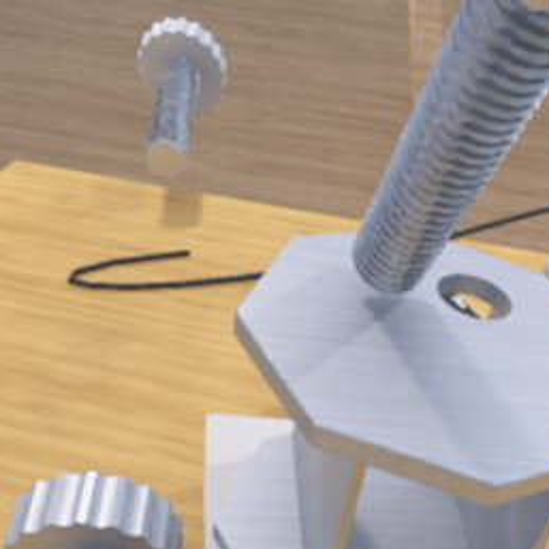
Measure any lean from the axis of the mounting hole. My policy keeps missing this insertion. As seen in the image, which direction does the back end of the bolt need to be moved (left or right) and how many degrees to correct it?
Left, 10 degrees
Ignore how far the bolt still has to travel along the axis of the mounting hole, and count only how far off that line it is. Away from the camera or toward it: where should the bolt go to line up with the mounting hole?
Away from it
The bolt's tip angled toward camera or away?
away
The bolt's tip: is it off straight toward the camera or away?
Away, by 28°.
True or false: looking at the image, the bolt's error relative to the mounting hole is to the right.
False
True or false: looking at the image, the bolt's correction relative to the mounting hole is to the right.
True
